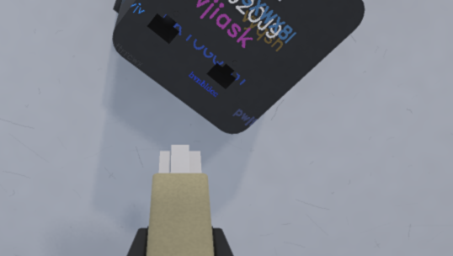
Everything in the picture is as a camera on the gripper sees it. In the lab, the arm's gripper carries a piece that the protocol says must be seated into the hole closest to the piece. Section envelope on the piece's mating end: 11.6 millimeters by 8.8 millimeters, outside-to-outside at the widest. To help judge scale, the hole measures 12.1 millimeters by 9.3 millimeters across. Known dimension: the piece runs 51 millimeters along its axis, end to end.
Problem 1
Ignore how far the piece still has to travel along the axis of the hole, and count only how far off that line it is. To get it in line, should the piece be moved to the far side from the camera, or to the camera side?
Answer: To the camera side, 6 mm.

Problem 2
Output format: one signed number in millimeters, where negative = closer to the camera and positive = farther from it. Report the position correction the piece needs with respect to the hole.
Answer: -6

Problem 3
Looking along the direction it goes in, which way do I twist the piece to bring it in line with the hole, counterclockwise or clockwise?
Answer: Twist it 40° clockwise.

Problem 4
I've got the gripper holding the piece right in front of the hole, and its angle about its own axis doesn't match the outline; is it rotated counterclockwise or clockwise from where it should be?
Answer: It's rotated 40° counterclockwise from where it should be.

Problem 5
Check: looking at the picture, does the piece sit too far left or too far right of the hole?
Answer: Too far right

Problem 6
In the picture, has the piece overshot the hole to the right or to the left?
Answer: It has overshot to the right.

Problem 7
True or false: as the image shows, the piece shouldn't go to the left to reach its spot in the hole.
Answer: False
